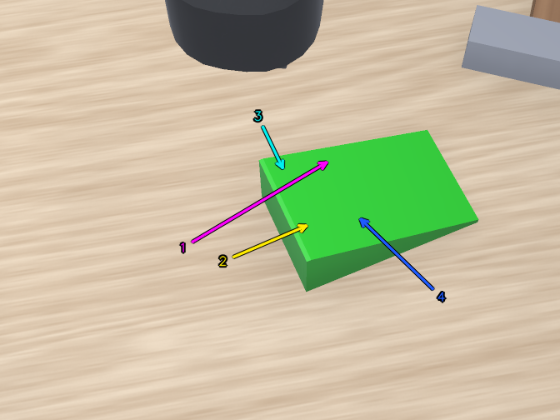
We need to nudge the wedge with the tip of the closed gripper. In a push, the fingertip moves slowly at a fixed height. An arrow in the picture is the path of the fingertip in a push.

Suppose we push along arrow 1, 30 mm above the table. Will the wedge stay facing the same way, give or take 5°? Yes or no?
No
